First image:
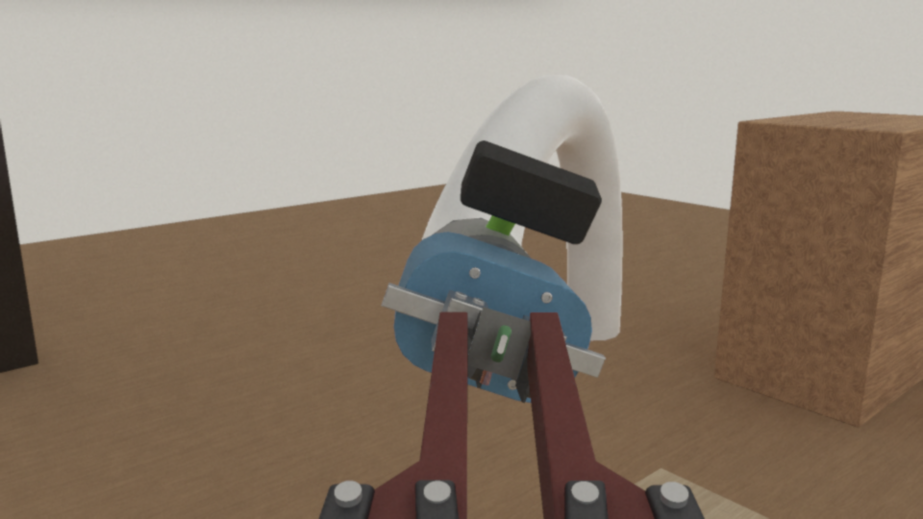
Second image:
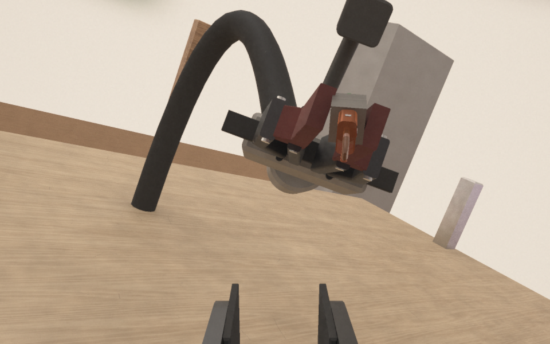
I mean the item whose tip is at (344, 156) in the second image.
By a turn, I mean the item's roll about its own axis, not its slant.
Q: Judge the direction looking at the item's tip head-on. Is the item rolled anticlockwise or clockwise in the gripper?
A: anticlockwise
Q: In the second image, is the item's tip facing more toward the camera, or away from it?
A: toward
